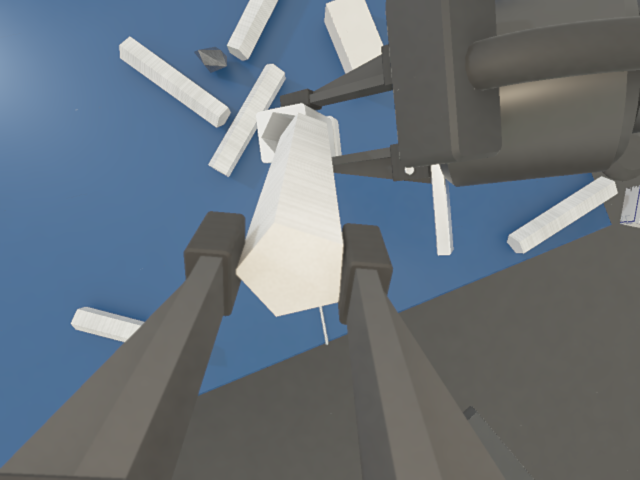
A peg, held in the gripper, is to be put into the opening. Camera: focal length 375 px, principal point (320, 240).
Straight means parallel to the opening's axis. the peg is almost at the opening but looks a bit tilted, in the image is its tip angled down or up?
its tip is angled up.
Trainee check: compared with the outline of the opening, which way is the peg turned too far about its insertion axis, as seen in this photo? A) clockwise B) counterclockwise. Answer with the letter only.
A
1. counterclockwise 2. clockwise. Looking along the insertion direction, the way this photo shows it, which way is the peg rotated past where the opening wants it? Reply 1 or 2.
2
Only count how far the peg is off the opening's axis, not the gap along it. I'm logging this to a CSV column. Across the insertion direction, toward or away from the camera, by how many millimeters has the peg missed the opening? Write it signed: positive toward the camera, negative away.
15.4
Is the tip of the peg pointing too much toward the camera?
No
